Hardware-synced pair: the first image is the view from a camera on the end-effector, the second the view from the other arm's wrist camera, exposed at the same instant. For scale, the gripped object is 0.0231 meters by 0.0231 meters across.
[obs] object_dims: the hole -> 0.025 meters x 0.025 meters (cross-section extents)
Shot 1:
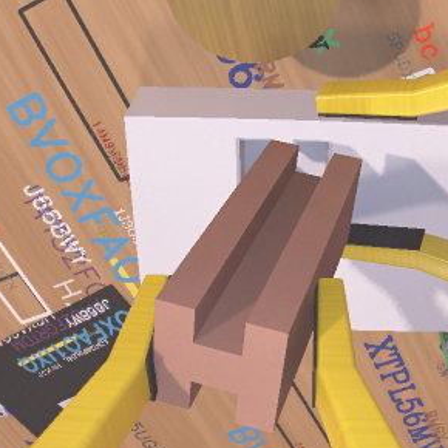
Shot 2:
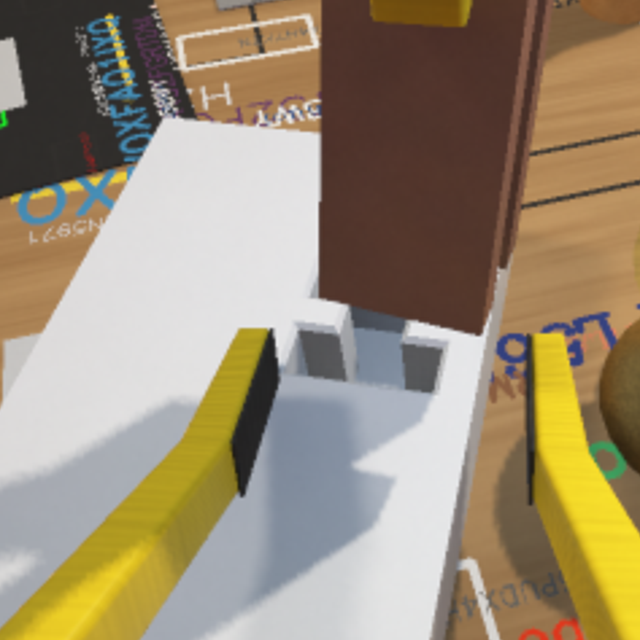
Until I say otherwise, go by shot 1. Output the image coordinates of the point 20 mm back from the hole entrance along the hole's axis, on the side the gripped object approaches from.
(281, 218)
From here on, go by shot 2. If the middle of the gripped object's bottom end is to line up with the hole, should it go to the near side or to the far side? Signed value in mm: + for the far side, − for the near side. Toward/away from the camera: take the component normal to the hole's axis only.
10.0
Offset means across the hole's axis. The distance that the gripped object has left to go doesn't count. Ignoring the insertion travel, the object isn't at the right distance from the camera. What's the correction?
Move it farther from the camera.
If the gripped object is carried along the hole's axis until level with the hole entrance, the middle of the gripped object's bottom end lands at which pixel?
(428, 362)
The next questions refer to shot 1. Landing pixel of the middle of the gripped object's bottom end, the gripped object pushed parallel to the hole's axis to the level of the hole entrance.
(310, 148)
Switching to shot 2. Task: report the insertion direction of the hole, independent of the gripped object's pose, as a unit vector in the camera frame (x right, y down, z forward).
[0.02, 0.66, 0.75]
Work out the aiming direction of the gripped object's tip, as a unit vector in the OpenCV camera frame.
[-0.09, 0.80, 0.59]
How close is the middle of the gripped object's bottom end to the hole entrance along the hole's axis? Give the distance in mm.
23.4 mm
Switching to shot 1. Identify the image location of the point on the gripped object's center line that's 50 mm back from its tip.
(253, 297)
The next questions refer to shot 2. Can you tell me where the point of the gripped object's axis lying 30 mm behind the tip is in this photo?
(438, 82)
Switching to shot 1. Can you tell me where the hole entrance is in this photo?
(283, 181)
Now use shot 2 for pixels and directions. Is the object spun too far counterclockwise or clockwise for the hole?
Clockwise
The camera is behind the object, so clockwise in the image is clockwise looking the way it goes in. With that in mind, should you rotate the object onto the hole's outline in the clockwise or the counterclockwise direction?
Rotate it in the counterclockwise direction.
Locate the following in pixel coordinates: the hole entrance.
(374, 319)
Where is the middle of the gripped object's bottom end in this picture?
(422, 269)
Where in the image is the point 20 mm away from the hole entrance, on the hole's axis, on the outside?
(364, 240)
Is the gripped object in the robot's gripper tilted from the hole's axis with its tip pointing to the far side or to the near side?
near side
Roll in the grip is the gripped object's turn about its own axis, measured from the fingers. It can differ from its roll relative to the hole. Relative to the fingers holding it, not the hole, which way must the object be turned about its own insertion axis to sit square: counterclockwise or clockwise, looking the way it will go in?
Counterclockwise
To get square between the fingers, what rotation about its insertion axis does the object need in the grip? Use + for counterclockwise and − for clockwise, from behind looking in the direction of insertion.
7.3°
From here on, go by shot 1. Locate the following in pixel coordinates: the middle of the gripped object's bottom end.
(310, 190)
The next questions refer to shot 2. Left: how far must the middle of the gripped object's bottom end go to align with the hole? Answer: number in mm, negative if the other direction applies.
8.2
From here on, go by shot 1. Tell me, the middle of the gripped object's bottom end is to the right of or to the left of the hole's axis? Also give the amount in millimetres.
right, 7.3 mm
